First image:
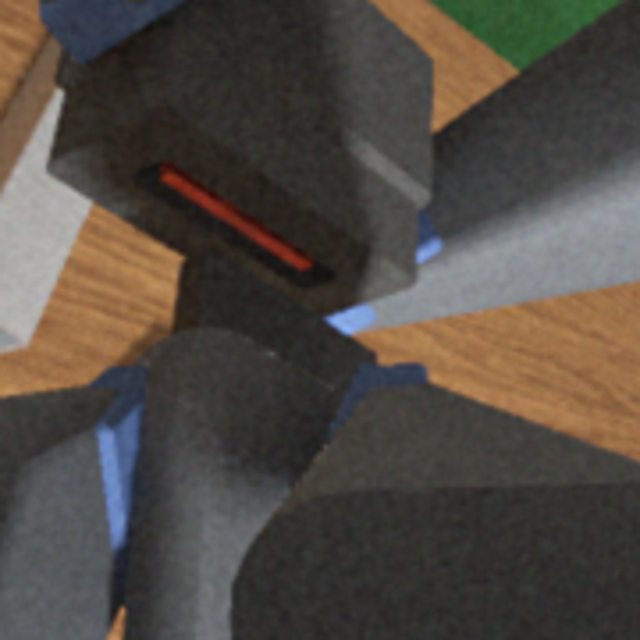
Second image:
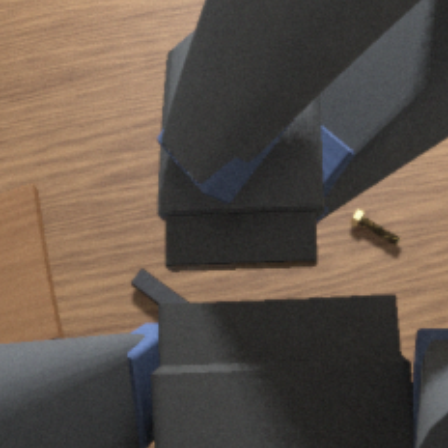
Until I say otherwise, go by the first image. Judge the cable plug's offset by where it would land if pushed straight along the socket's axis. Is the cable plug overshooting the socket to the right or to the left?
right
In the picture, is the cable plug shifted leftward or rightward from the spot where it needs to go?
It's shifted rightward.
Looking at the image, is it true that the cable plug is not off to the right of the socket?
No
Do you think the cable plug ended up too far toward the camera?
No
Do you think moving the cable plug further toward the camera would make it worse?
No
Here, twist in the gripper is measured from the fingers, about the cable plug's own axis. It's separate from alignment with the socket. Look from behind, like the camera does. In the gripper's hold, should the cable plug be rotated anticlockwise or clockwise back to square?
It should be rotated clockwise by 31 degrees.
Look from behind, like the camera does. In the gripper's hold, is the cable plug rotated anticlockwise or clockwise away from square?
It's rotated anticlockwise by 31 degrees.
